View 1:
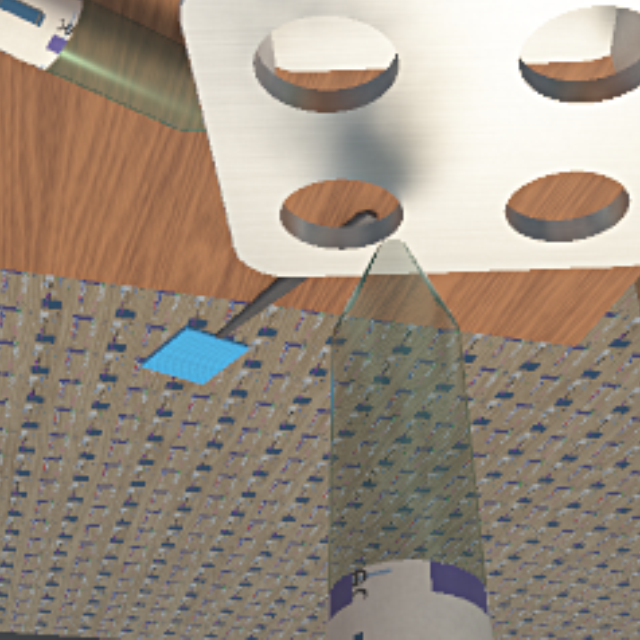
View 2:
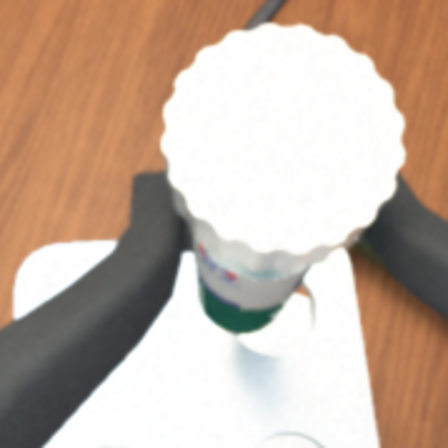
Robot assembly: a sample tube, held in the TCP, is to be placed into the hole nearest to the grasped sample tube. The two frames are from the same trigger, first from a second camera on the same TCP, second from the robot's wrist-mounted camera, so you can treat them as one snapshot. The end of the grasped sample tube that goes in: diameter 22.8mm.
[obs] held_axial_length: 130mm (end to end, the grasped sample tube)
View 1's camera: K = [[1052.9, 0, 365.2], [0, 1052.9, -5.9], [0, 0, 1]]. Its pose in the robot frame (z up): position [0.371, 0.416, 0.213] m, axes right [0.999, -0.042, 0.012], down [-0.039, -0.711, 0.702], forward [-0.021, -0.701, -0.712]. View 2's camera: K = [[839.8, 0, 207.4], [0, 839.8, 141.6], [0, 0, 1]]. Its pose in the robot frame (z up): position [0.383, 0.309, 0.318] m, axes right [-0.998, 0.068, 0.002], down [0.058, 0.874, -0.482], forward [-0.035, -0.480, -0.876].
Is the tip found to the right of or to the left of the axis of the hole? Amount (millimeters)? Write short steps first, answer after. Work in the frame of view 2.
Tip at (238, 300), hole at (273, 309)
Gap along the axis ≈ 7.4 mm
Pushed straight in, it lands at (237, 308)
Its miss has a component of 35.5 px left
Scale that way ≈ 3.69 px/mm
Offset = 35.5 / 3.69 = 9.6 mm
Answer: left, 9.6 mm
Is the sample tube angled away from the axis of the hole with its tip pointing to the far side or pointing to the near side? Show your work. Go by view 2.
If it were straight, the sample tube would be seen about 18° from end-on
It's seen about 9° from end-on
Its rear end leans 18 - 9 = 9° to the near side, so its tip points to the far side
Answer: far side
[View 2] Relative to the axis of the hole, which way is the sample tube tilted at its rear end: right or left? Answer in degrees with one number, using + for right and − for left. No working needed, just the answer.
+2
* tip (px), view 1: (392, 249)
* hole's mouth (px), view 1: (341, 215)
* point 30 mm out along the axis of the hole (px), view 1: (340, 360)
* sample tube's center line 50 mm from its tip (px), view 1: (403, 501)
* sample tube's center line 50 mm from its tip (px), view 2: (248, 264)
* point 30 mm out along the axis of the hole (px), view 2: (282, 270)
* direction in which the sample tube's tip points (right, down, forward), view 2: [-0.01, 0.33, 0.94]
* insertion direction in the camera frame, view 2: [0.00, 0.48, 0.88]
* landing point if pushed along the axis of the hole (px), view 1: (391, 216)
